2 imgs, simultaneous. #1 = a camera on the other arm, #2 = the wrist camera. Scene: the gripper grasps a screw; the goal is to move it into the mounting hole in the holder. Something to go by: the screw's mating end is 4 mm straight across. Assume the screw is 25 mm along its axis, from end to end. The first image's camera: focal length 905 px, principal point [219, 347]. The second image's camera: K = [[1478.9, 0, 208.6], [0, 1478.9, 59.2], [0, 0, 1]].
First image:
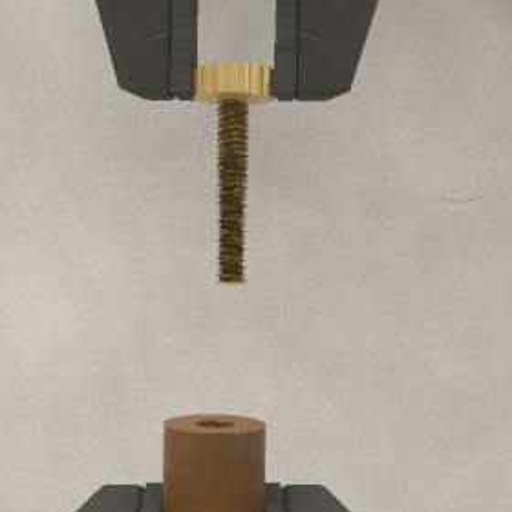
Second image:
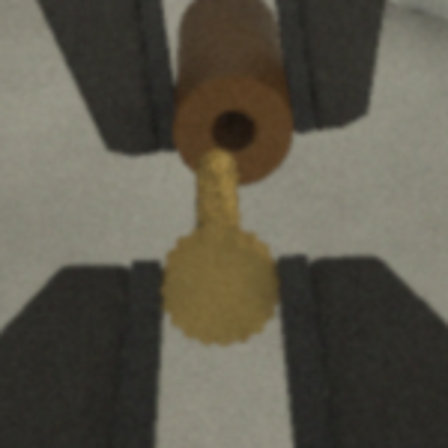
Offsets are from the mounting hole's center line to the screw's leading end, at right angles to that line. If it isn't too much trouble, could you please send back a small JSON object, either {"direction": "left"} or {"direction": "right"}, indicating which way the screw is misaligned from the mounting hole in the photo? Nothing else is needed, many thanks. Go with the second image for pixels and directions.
{"direction": "left"}

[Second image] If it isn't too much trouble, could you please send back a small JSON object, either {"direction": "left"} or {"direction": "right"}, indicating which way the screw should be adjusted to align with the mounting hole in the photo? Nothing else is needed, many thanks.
{"direction": "right"}

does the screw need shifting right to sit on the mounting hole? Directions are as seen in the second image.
yes

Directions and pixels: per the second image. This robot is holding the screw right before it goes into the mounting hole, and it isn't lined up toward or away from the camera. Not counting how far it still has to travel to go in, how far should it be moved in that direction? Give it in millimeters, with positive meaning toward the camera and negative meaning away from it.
-3.8 mm
